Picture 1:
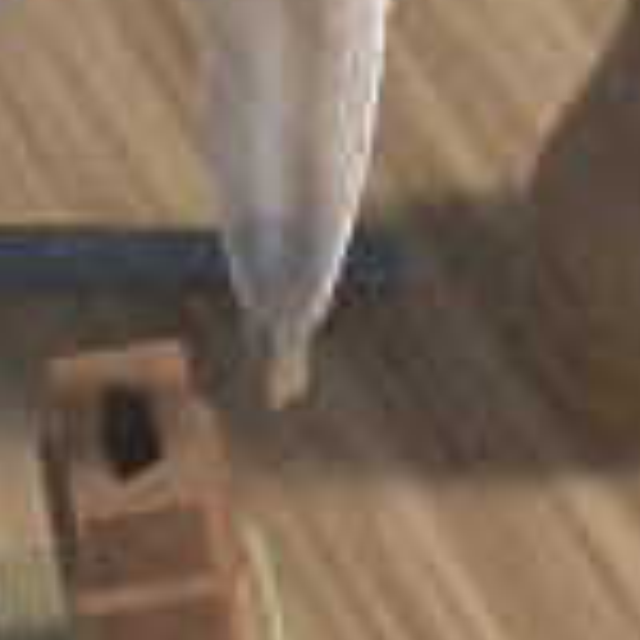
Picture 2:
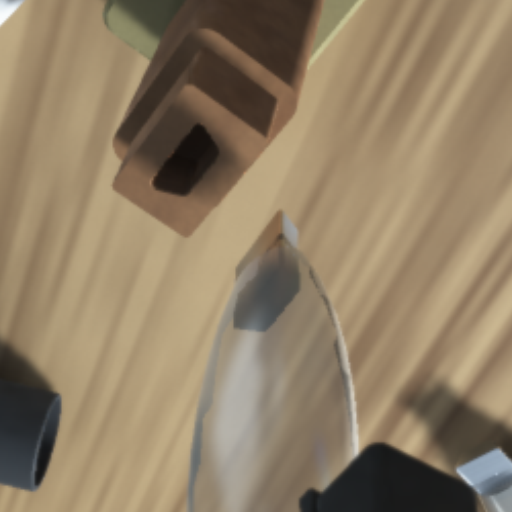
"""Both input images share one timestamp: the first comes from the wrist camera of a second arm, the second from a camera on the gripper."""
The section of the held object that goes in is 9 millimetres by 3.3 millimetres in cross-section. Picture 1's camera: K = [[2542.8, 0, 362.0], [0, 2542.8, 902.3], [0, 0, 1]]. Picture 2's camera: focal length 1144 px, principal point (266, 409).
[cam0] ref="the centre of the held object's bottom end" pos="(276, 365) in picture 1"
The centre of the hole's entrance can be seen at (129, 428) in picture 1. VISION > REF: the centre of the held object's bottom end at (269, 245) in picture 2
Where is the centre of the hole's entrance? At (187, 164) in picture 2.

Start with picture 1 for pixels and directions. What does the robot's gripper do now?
Tilt the held object's rear end 5° to the left and 7° toward the viewer, pivoting on its tip. Roll it 3° clockwise, as seen from its rear end. Shift the held object 11.3 mm to the left and 1.0 mm toward the viewer. Then slide it straight in.
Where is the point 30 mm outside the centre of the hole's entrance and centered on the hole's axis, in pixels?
(83, 120)
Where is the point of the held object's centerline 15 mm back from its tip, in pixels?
(282, 197)
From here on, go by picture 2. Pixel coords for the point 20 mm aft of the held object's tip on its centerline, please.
(270, 362)
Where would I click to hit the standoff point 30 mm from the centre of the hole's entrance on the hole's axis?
(120, 342)
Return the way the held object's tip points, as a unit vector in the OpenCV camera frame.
[0.00, -0.65, 0.76]
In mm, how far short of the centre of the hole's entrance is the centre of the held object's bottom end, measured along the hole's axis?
4.1 mm
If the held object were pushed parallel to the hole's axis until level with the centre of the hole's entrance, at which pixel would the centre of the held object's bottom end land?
(274, 224)
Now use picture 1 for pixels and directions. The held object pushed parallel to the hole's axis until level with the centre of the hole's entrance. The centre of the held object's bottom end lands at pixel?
(279, 403)
